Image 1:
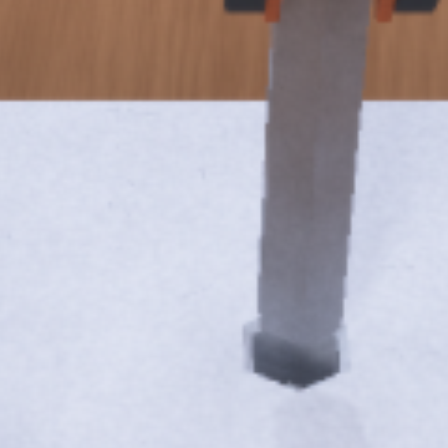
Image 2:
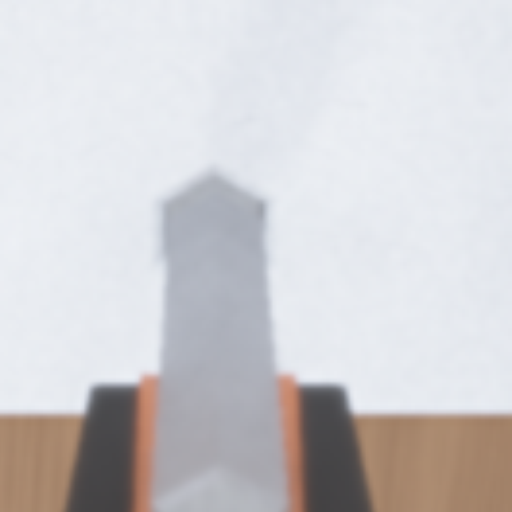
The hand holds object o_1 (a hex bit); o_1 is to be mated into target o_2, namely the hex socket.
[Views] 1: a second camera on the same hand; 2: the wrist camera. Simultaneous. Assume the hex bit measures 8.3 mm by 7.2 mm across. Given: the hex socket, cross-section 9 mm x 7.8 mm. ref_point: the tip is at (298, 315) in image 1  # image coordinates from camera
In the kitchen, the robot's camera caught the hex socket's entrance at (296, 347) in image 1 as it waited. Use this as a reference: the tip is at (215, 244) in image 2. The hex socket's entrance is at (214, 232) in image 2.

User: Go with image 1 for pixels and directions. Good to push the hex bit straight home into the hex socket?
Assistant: Yes. It's lined up and straight, so guide it straight in.
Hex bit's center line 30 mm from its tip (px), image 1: (316, 55)
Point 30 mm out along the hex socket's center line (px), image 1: (313, 94)
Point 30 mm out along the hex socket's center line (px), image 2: (216, 342)
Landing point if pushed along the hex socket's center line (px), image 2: (215, 231)
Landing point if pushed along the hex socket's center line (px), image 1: (296, 346)
